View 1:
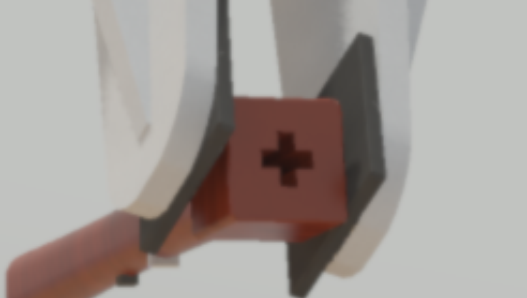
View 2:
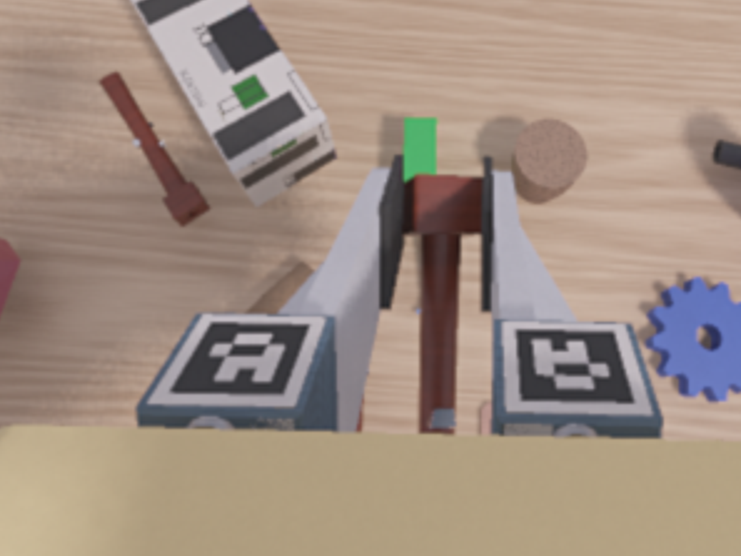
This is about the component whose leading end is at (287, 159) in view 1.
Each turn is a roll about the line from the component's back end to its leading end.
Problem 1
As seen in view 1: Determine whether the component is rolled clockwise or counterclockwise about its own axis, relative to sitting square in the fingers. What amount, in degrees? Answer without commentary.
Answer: 15.8° counterclockwise
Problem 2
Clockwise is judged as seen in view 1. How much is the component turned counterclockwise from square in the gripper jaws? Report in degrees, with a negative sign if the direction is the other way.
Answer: 15.8
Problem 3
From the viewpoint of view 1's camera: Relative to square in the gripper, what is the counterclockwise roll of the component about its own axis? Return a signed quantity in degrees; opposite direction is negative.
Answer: 15.8
